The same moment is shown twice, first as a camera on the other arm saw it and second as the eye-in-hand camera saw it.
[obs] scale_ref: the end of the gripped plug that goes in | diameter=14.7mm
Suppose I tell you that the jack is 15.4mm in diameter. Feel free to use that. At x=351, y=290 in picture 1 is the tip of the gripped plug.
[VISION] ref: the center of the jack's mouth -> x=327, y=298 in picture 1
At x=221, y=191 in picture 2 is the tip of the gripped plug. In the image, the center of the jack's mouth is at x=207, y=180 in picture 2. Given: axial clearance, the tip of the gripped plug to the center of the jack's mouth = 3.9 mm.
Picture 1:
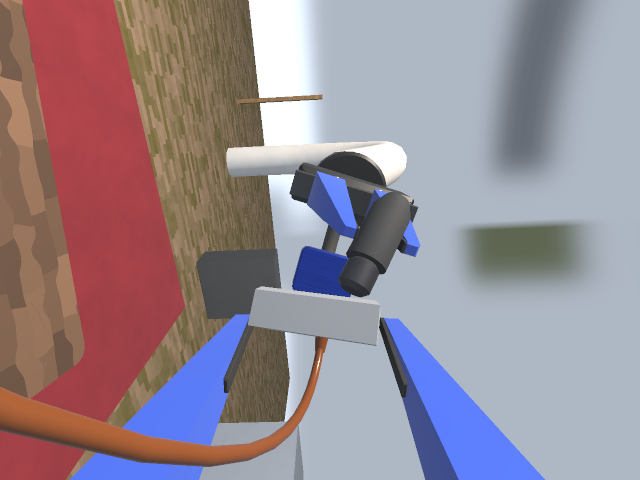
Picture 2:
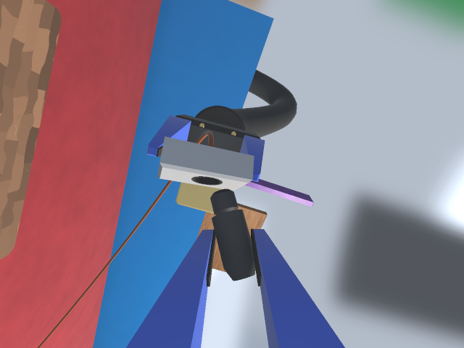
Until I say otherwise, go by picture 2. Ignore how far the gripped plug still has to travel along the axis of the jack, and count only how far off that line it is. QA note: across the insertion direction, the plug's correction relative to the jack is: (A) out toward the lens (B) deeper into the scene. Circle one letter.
A
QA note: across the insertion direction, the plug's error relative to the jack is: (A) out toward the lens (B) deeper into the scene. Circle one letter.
B
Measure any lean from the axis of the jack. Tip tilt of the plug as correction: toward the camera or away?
As correction, the tip should be tilted 4° toward the camera.
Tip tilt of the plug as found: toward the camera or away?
As found, the tip is tilted 4° away from the camera.
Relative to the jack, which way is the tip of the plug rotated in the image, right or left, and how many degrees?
Left, 20 degrees
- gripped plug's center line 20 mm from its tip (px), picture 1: x=371, y=251
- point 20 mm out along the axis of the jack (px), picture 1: x=333, y=254
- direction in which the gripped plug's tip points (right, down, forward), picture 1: [-0.47, 0.81, -0.35]
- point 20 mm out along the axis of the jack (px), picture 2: x=202, y=216
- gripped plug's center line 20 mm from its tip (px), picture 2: x=229, y=224
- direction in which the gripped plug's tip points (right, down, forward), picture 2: [-0.26, -0.91, 0.33]
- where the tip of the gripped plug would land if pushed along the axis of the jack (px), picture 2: x=221, y=185
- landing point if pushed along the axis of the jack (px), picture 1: x=350, y=300
